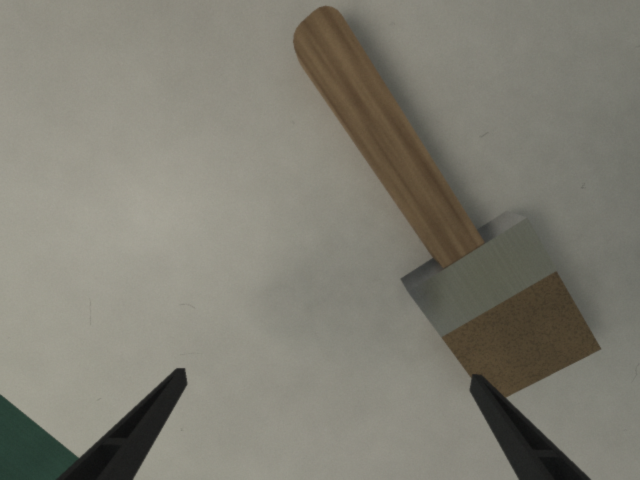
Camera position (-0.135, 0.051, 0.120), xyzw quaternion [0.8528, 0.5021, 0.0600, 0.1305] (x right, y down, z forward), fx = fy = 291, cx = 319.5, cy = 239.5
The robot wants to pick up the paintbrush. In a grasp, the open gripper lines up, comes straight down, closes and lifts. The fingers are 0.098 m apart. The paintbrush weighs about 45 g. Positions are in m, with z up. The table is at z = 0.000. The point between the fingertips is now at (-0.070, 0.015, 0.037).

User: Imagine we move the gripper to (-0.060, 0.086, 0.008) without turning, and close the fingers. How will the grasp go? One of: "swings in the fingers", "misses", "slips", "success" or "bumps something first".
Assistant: success

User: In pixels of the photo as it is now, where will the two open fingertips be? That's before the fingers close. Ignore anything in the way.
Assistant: (371, 276) and (613, 279)

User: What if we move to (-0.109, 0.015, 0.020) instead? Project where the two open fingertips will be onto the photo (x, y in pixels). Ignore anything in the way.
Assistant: (144, 265) and (409, 268)

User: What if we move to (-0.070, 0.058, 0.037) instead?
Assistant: (292, 323) and (598, 328)

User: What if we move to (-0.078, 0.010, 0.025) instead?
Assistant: (178, 341) and (435, 346)

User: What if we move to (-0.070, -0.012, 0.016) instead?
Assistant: (160, 363) and (386, 368)

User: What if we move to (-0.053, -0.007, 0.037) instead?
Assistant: (168, 431) and (432, 439)

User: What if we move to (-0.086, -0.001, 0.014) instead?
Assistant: (159, 321) and (393, 325)
